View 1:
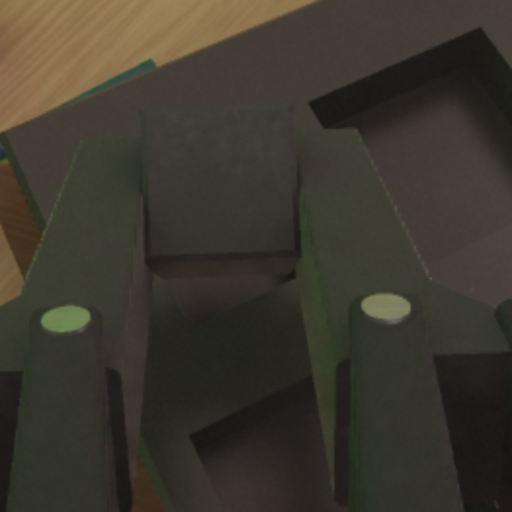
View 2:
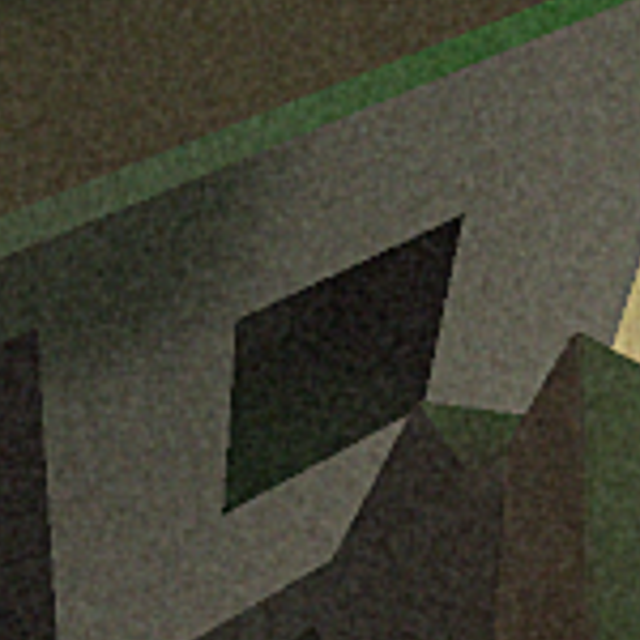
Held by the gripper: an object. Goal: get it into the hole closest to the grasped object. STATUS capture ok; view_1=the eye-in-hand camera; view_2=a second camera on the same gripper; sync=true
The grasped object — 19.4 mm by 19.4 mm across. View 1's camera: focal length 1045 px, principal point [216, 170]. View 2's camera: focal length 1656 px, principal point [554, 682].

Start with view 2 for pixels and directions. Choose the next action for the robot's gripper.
Tilt the object's rear end 9° up in the image and 15° away from the camera, pivoting on its tip. Turn it 24° counterclockwise, as seen from its rear end. Move the object 1.3 mm up in the image and 0.9 mm away from the camera. Then guide it straight in.
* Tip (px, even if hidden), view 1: [223, 213]
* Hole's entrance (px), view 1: [220, 245]
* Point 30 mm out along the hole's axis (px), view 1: [216, 162]
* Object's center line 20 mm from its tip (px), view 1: [221, 194]
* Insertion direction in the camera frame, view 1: [0.02, 0.46, 0.89]
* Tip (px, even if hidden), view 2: [460, 510]
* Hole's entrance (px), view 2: [340, 368]
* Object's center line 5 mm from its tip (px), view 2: [491, 555]
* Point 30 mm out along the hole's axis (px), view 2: [605, 627]
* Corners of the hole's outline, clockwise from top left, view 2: [236, 320], [464, 212], [424, 406], [222, 515]
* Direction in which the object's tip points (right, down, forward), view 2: [-0.48, -0.71, 0.52]
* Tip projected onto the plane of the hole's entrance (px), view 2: [324, 376]
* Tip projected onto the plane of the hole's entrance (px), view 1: [224, 254]
